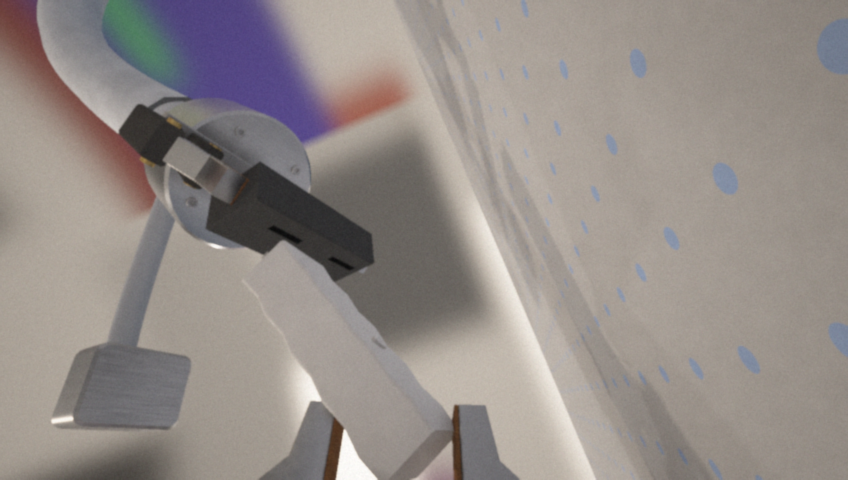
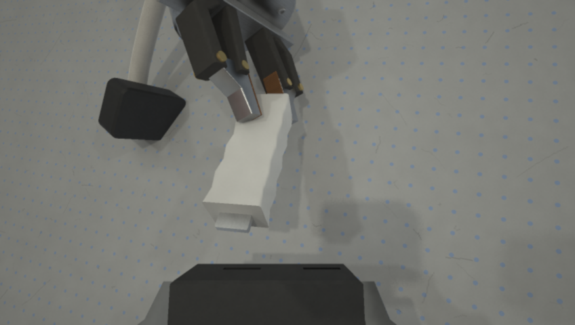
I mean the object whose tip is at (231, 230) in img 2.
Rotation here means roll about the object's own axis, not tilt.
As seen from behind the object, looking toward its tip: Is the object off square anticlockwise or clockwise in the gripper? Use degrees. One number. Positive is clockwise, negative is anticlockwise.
-26

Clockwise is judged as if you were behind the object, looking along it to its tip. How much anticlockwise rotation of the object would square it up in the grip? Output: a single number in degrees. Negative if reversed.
-26

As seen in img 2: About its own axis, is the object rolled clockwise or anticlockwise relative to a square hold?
clockwise
